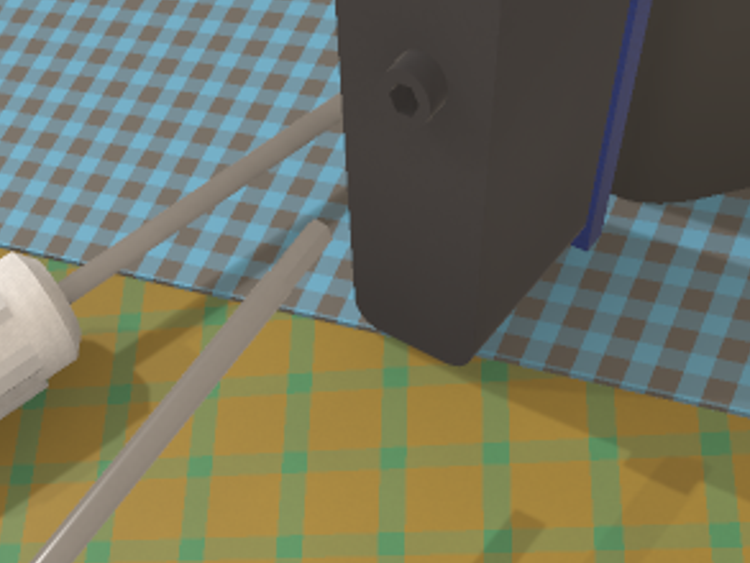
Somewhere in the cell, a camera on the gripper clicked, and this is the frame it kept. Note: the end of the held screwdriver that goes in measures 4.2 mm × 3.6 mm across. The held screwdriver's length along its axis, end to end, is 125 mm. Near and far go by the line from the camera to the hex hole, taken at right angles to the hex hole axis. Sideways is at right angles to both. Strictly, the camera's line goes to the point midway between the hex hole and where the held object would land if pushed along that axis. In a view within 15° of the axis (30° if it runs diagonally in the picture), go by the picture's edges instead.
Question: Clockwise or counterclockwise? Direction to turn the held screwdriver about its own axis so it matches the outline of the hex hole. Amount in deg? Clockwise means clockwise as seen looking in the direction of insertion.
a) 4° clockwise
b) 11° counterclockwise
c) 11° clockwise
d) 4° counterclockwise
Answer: b
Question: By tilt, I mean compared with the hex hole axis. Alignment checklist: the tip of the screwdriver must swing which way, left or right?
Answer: right
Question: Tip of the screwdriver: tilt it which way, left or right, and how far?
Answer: 3° to the right
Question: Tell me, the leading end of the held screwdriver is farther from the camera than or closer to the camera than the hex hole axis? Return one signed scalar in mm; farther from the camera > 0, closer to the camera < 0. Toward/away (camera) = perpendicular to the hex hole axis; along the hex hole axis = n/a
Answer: 9.5
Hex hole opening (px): [404, 100]
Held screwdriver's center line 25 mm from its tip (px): [211, 365]
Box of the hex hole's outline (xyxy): [389, 83, 418, 116]
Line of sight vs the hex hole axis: 51°
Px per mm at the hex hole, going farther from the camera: 5.7
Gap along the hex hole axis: 14.8 mm
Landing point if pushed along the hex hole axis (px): [387, 158]
